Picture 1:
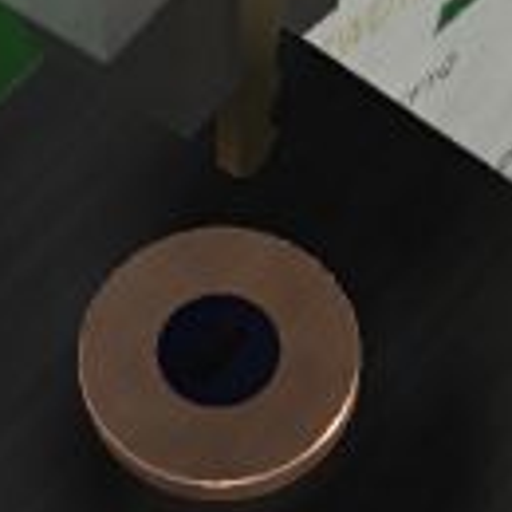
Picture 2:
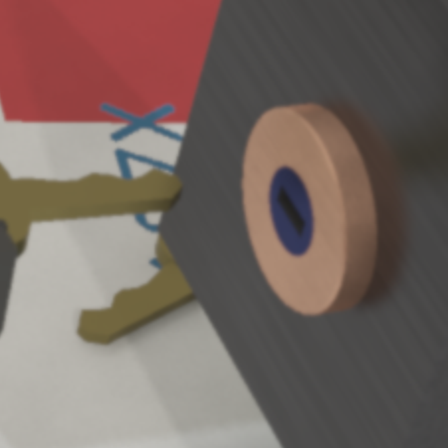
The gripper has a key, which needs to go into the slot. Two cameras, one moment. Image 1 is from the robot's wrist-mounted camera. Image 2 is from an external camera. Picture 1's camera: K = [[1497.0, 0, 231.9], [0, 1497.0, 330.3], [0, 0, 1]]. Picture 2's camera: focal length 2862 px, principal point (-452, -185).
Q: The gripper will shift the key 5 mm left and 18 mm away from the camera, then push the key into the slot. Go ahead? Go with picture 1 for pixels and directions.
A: No. That move goes the wrong way. Tilt the key's back end 2° left, pivoting on its tip. Twist it 5° clockwise, as seen from its back end. Shift the key 5 mm left and 18 mm toward the camera. Then push it straight in.
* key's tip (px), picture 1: (249, 161)
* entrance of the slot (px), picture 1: (218, 349)
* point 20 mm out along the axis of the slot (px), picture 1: (209, 269)
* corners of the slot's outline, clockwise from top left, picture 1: (232, 314), (254, 331), (204, 385), (182, 368)
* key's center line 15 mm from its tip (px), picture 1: (250, 81)
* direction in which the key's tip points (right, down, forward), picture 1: [0.00, 0.44, 0.90]
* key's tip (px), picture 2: (178, 187)
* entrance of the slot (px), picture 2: (291, 211)
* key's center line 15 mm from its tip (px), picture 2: (89, 194)
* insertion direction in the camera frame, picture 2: [0.97, -0.09, 0.23]
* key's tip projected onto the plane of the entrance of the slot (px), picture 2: (232, 180)
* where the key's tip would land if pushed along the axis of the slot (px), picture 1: (251, 202)

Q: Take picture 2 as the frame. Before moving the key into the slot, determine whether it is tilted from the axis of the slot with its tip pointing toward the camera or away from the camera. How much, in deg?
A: toward, 2°
